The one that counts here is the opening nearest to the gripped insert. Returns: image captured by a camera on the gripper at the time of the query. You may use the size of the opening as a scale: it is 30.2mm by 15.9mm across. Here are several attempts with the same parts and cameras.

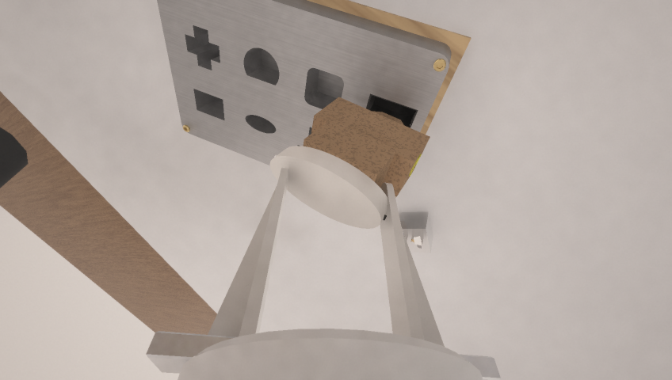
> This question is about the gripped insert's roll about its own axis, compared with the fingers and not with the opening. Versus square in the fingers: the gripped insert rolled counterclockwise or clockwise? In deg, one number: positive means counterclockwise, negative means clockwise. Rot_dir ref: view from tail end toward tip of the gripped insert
-0.3
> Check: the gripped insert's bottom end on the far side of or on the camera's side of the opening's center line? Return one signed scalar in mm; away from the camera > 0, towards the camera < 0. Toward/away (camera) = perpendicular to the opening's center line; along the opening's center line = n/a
2.4

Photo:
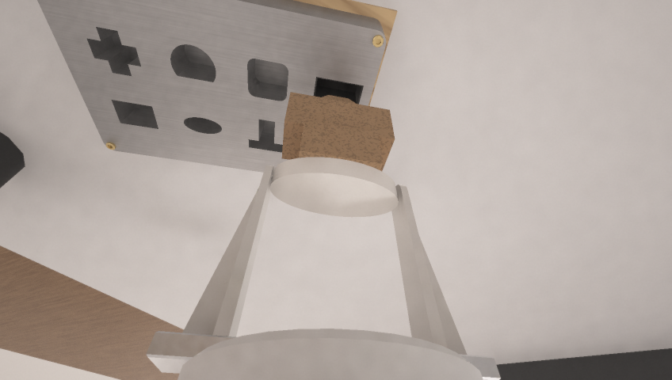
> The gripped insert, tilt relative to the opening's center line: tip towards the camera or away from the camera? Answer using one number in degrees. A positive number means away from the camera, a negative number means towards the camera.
0.0
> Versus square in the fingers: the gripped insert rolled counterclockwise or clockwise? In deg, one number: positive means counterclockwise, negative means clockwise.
0.0
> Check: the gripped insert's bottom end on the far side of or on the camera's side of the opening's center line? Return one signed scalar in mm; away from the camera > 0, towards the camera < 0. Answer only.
0.0

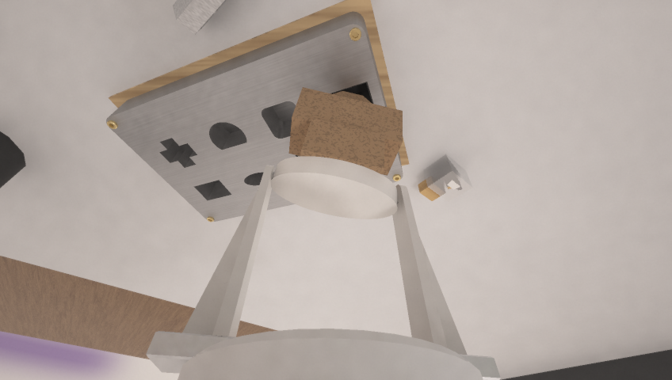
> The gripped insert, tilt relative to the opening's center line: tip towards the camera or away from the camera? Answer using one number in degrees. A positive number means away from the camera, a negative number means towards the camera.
-1.6
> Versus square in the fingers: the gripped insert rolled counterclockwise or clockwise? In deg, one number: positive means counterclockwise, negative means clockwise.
0.2
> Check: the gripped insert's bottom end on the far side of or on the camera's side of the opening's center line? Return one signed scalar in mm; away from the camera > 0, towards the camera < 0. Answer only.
-3.9

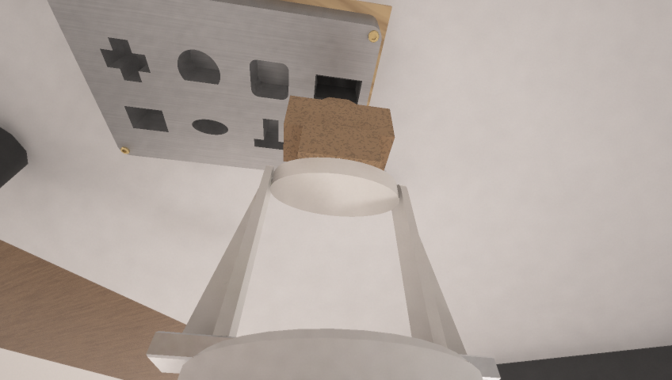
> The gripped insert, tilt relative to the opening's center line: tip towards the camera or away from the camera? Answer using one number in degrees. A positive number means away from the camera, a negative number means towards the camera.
0.5
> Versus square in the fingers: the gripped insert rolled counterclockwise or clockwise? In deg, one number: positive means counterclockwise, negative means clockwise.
2.9
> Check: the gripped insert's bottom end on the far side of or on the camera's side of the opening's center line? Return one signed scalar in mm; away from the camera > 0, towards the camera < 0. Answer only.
0.5

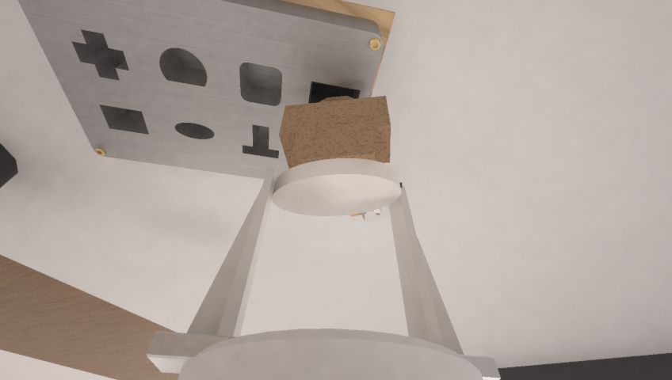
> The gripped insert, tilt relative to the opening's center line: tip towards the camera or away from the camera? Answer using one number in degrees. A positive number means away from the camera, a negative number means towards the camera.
0.0
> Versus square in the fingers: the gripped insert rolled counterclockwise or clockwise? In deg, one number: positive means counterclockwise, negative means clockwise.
17.2
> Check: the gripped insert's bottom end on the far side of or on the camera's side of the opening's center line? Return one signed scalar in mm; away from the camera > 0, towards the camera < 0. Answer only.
1.1

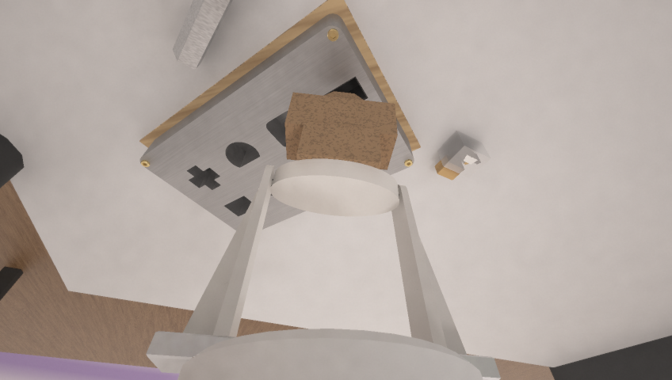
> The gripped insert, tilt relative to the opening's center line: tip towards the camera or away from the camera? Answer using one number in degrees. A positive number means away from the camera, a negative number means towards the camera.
-1.8
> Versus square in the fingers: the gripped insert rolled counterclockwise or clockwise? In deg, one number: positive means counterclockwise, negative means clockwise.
5.6
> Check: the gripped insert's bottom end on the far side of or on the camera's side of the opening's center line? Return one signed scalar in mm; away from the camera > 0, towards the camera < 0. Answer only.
-6.8

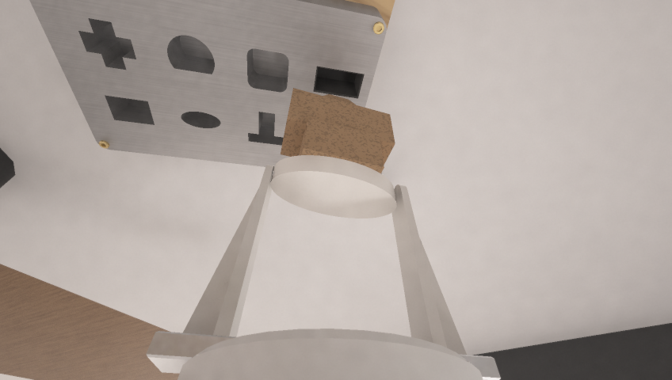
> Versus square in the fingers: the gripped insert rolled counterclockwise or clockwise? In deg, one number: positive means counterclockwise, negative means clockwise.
-5.4
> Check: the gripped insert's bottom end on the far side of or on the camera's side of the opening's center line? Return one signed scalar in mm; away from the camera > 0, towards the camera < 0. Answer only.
5.2

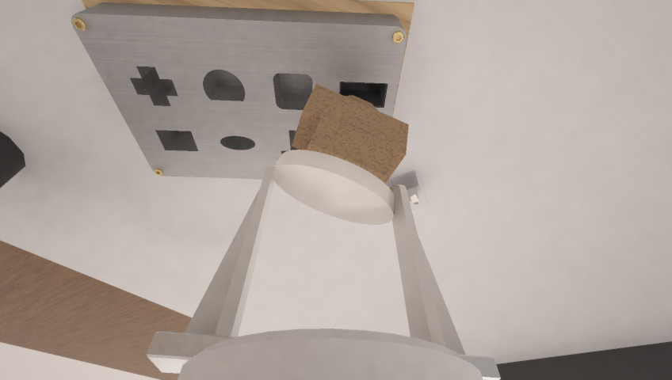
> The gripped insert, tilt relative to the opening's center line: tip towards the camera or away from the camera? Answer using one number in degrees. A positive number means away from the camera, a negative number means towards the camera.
2.3
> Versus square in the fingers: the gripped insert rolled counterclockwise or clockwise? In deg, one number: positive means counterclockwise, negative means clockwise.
-9.1
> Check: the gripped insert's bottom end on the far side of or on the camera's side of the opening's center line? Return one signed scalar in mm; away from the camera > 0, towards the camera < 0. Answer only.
-0.5
